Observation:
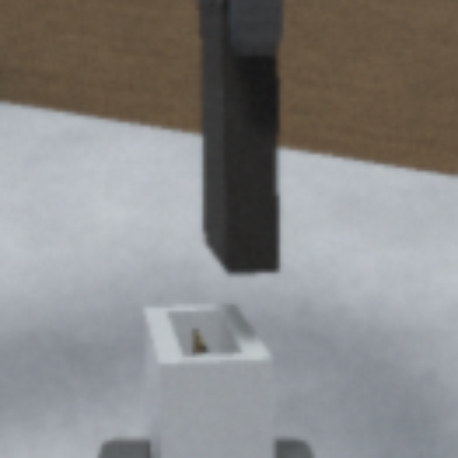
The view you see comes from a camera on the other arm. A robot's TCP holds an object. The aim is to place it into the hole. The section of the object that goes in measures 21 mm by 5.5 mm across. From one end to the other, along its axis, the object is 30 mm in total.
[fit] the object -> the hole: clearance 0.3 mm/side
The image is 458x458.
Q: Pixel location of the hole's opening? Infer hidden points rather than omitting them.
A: (201, 330)

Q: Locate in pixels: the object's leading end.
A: (239, 257)

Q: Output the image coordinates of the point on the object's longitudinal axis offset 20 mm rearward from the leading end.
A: (235, 75)

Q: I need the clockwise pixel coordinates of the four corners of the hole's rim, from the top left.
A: (166, 311), (217, 309), (243, 353), (183, 356)

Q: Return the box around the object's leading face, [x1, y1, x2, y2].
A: [203, 242, 280, 275]

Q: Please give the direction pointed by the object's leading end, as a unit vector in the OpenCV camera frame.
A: [0.02, 1.00, 0.04]

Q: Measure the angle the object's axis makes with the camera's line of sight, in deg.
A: 81 degrees

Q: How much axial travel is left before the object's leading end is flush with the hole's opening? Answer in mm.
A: 8 mm

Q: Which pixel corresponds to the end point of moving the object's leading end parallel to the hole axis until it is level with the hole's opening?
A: (240, 329)

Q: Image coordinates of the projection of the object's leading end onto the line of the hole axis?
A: (200, 258)

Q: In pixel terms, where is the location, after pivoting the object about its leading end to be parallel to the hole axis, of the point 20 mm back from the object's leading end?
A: (235, 75)

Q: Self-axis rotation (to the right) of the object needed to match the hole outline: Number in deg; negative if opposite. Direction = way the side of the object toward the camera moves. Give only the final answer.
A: 0

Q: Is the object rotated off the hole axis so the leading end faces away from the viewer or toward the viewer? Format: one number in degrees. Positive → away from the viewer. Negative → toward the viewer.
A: 0

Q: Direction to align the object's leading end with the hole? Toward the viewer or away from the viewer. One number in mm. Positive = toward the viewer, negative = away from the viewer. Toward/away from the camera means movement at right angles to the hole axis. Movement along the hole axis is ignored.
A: 0

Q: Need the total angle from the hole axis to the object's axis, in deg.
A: 0 degrees
